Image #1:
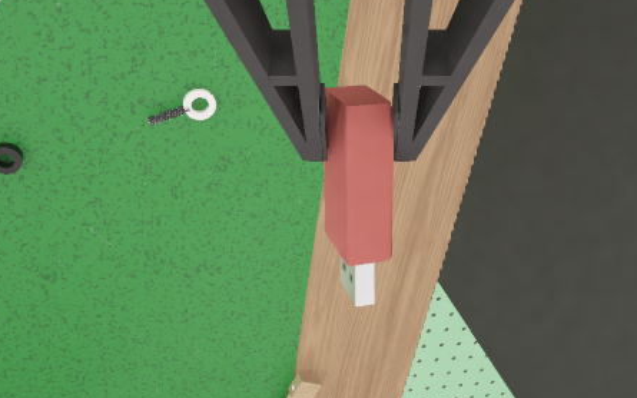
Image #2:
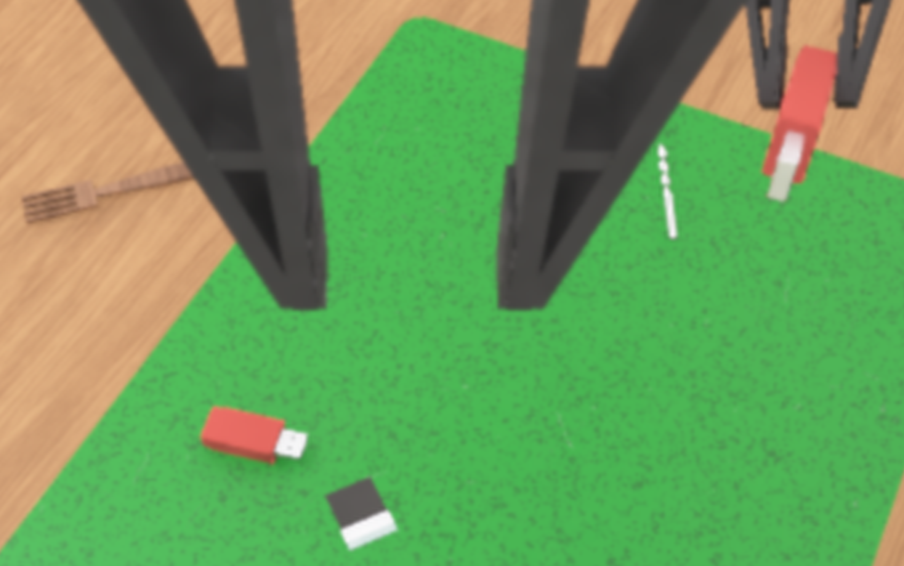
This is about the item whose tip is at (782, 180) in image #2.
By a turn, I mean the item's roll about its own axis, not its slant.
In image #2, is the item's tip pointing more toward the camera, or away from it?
Toward
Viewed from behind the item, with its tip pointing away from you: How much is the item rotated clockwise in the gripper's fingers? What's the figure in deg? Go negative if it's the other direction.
-17.9
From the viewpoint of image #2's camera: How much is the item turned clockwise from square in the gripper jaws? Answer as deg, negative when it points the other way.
17.9
